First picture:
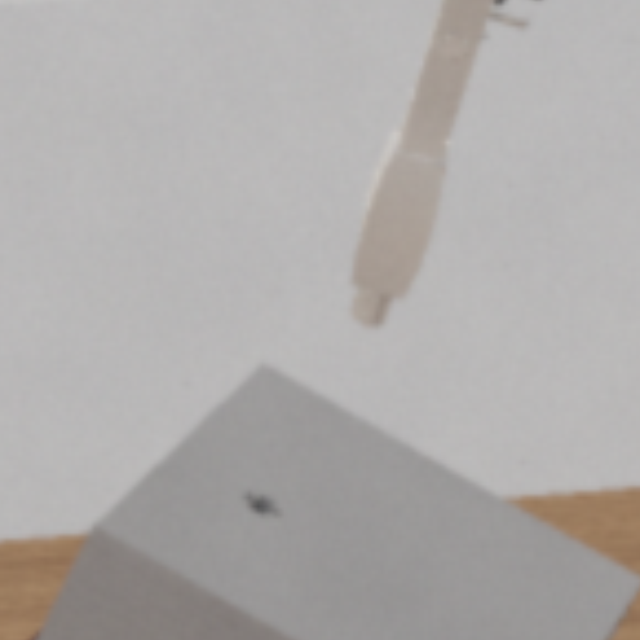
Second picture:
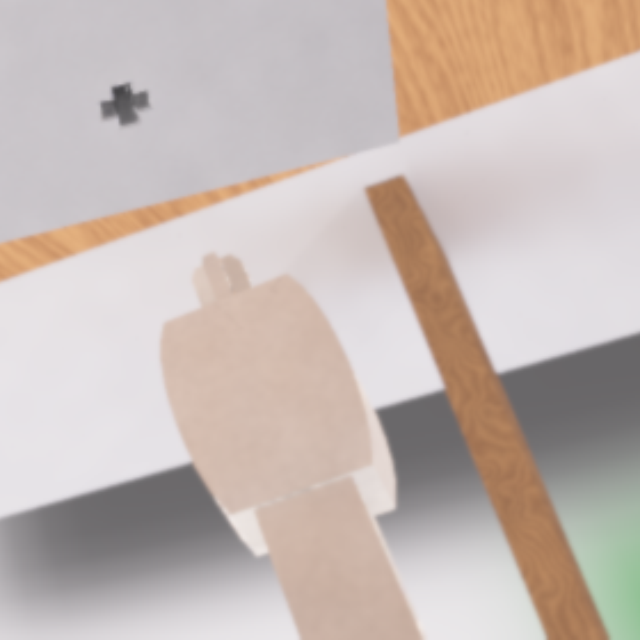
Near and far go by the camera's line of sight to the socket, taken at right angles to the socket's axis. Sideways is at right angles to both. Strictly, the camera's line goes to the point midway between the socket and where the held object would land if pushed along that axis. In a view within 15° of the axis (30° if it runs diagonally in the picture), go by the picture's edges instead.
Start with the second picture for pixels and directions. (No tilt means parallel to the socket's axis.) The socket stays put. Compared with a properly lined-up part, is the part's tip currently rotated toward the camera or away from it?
The tip is rotated 9° toward the camera.

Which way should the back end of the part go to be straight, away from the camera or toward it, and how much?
Toward the camera, 9 degrees.

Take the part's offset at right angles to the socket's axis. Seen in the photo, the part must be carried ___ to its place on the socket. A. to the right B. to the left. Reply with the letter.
B

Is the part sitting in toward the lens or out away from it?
in

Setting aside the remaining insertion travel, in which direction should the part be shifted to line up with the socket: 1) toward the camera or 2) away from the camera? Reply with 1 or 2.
2

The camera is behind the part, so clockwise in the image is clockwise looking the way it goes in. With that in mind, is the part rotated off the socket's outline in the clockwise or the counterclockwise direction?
It's rotated off in the counterclockwise direction.

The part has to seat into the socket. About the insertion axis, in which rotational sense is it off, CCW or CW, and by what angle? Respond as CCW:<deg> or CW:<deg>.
CCW:13
